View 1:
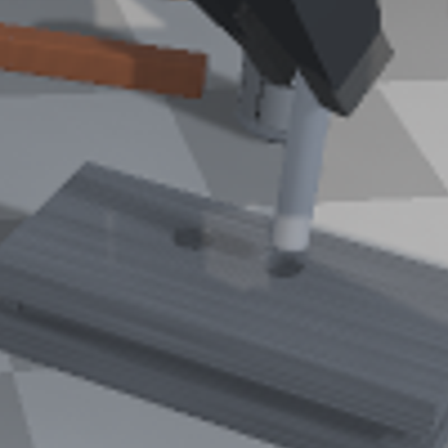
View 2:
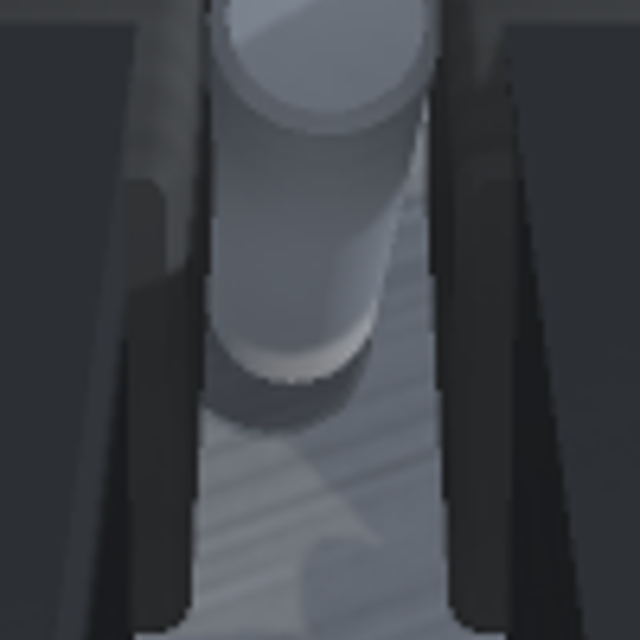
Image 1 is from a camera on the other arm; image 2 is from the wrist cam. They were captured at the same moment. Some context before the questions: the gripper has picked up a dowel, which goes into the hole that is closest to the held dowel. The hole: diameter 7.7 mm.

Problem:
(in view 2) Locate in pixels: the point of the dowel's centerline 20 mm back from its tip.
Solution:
x=304, y=200

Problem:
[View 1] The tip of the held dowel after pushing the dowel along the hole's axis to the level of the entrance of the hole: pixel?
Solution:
x=286, y=266

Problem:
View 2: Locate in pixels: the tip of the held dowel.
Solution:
x=291, y=300

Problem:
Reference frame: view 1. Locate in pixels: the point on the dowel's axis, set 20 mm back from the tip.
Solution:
x=304, y=148

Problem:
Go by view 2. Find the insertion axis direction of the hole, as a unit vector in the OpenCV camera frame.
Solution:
[0.00, 0.35, 0.94]

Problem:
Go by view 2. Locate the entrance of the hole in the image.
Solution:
x=267, y=335

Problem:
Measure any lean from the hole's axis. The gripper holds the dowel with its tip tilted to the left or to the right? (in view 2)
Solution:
The tip is tilted to the left.

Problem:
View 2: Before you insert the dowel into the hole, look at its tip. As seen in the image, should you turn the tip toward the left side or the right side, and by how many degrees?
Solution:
The right side, 2 degrees

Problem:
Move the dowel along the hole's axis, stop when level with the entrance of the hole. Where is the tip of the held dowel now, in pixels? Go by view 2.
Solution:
x=292, y=326

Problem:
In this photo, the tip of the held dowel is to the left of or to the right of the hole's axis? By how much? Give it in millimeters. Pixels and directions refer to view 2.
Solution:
1.0 mm right

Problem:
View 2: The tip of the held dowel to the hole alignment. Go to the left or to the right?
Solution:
Left

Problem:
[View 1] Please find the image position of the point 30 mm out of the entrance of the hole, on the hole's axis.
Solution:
x=302, y=120

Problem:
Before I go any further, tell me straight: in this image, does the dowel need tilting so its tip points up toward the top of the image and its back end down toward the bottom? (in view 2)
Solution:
No

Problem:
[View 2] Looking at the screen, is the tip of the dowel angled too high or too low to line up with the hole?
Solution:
Too high

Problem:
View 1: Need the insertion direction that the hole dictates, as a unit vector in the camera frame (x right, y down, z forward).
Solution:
[-0.06, 0.80, 0.60]

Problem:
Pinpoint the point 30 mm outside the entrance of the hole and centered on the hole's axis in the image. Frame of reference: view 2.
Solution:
x=256, y=156

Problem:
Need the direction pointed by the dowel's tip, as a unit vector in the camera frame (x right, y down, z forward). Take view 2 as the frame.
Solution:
[-0.03, 0.31, 0.95]

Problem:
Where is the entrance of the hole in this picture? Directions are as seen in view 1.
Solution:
x=280, y=264

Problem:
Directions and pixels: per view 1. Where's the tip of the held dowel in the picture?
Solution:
x=289, y=242
